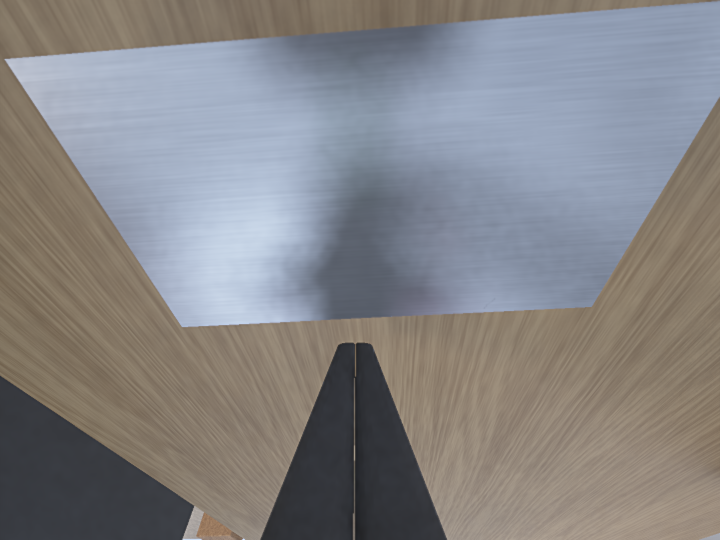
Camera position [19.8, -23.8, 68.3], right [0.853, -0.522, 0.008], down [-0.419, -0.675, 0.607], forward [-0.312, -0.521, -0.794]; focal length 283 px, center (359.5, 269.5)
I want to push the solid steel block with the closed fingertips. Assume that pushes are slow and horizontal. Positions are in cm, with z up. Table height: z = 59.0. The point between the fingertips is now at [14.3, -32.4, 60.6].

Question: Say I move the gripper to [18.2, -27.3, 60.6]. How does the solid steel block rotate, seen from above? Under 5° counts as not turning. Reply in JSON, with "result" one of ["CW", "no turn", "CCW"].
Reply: {"result": "no turn"}
